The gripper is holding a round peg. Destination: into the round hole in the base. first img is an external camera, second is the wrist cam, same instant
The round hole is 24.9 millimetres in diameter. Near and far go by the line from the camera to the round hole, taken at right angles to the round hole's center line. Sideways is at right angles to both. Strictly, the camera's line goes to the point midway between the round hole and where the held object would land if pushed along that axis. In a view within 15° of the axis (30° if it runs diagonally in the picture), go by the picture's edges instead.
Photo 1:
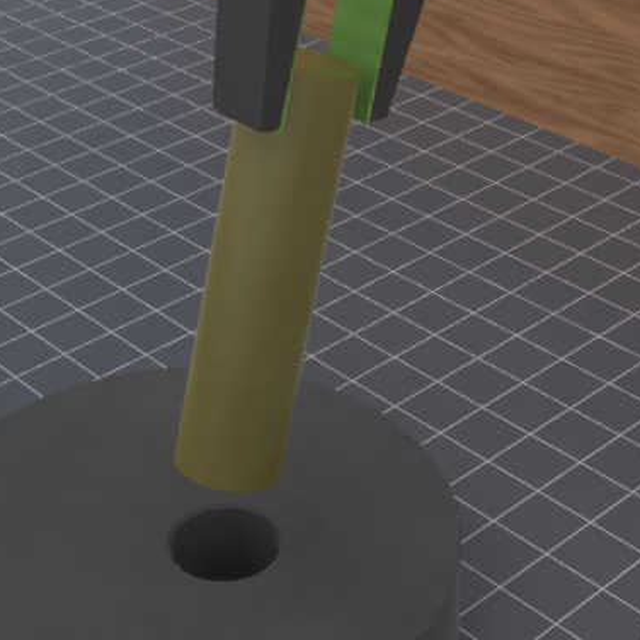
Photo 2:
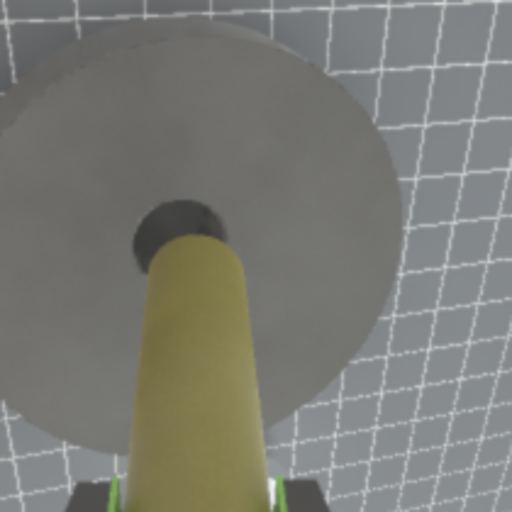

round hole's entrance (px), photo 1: (225, 540)
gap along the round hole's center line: 20.9 mm

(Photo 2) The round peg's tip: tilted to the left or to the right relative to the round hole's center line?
right

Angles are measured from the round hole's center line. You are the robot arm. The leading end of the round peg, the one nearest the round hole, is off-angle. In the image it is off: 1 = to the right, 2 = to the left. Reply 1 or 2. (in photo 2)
1
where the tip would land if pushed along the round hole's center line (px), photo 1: (230, 540)
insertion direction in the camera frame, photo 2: [-0.28, -0.55, 0.79]

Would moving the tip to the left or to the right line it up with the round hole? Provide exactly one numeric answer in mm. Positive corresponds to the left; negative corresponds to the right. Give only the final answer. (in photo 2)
-0.6
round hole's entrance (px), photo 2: (179, 244)
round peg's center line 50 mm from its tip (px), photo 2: (196, 402)

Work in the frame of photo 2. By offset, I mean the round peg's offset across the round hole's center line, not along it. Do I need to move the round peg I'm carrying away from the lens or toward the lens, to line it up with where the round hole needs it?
I need to move it away from the lens.

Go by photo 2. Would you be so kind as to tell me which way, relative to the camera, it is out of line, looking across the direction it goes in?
Toward the camera
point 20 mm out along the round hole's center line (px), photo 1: (222, 468)
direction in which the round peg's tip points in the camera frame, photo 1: [-0.18, 0.94, 0.28]
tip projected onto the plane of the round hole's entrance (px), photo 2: (176, 243)
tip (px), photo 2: (196, 279)
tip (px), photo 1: (227, 464)
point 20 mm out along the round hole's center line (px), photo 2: (199, 279)

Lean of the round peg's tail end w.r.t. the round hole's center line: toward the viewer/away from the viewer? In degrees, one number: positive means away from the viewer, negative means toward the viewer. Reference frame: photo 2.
-7

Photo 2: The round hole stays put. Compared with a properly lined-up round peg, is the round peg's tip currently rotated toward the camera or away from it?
The tip is rotated 7° away from the camera.
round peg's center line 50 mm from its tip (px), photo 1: (267, 253)

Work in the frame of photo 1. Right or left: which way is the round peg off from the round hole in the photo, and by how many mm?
Right, 1.2 mm

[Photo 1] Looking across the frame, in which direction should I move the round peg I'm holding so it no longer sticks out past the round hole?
To the left.
